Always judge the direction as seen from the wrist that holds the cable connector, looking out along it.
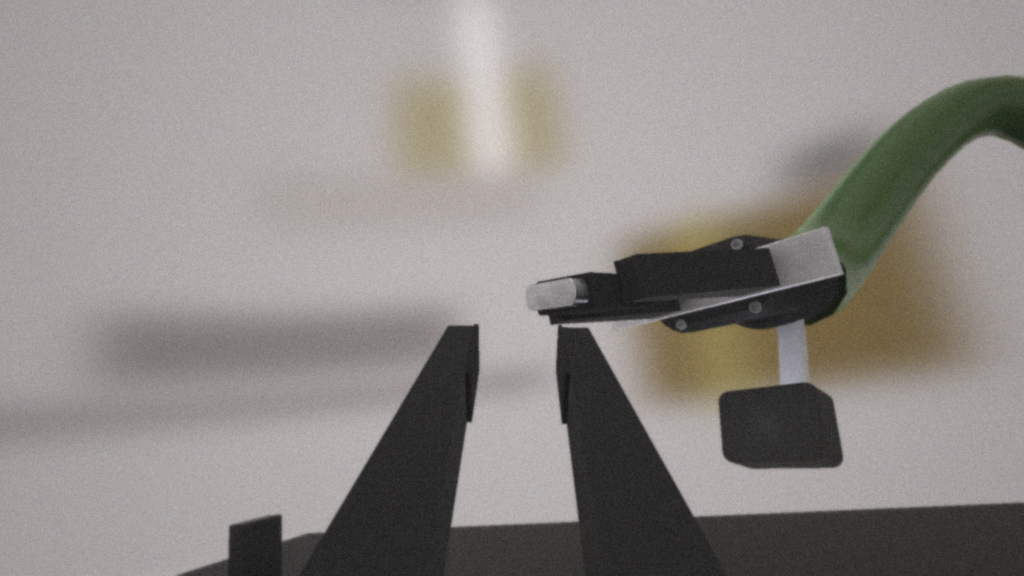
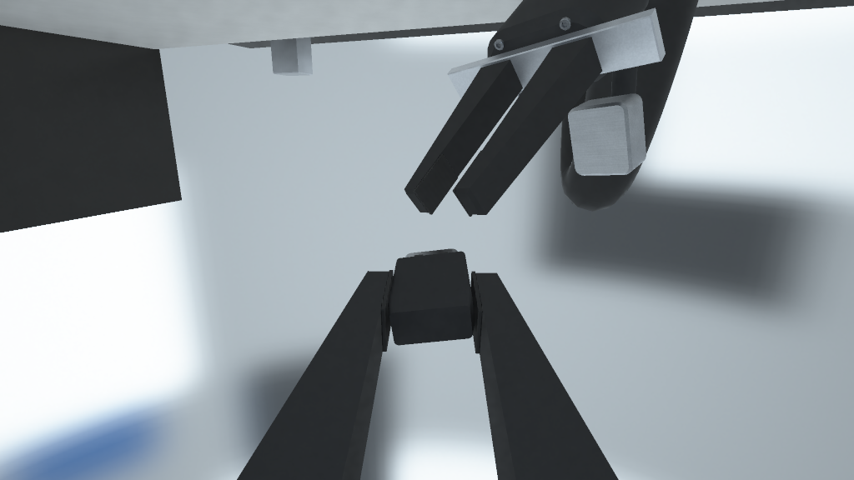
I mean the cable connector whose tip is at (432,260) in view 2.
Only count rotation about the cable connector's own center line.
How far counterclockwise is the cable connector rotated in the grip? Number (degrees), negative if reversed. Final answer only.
7.8
